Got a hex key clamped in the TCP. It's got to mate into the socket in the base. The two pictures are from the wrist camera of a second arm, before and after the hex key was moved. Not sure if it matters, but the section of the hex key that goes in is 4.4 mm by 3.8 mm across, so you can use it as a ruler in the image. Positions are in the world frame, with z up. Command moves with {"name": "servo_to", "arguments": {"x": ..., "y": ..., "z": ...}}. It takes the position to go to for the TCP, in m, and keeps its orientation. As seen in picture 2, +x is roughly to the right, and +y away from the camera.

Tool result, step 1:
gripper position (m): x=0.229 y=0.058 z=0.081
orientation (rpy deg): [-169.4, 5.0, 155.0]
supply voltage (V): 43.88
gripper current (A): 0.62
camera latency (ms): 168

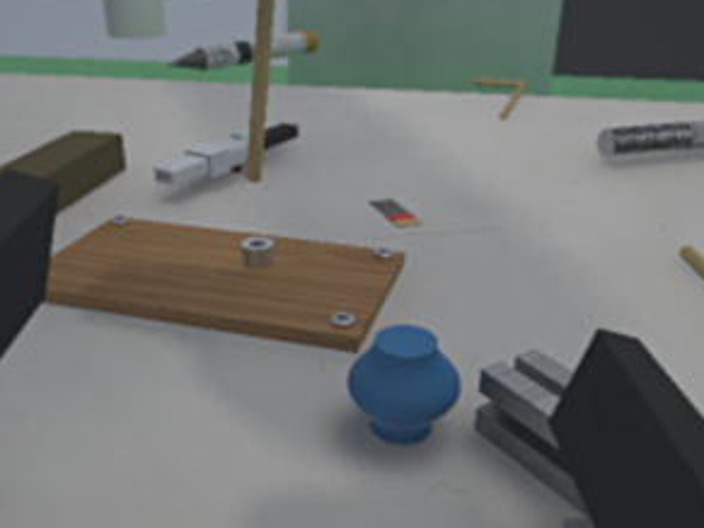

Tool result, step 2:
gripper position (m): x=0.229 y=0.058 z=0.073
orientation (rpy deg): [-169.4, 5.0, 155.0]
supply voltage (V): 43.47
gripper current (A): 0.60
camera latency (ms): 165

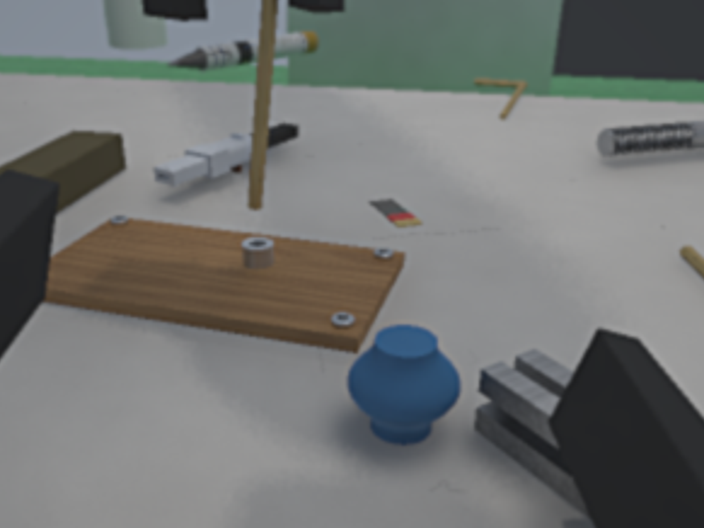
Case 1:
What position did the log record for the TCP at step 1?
x=0.229 y=0.058 z=0.081
